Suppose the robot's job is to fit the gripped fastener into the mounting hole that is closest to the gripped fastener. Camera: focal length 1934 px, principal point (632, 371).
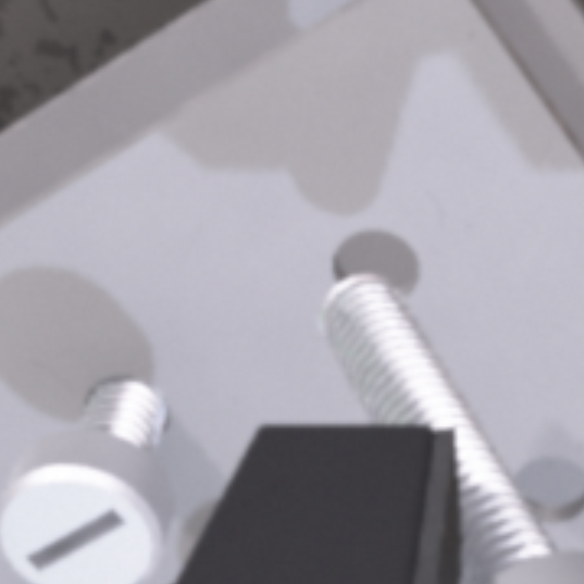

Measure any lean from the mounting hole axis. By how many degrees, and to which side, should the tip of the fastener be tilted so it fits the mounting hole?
21° to the right

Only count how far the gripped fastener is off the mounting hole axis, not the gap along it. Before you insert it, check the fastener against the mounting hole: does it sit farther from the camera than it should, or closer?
Closer

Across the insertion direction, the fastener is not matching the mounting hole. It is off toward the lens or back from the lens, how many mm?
Toward the lens, 2.5 mm.
